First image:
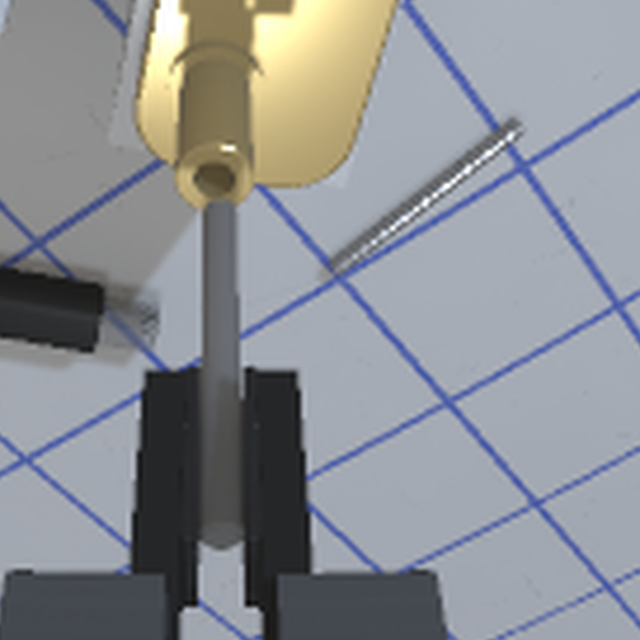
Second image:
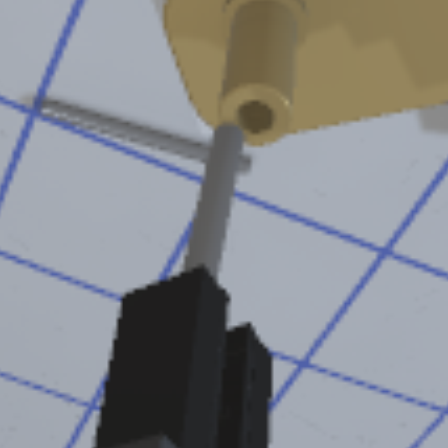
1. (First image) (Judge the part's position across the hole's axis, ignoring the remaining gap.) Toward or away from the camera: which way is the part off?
Away from the camera
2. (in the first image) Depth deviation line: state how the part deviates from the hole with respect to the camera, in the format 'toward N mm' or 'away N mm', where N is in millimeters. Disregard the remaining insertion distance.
away 5.1 mm
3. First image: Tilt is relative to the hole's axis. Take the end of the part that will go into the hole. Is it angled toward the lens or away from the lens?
Toward the lens
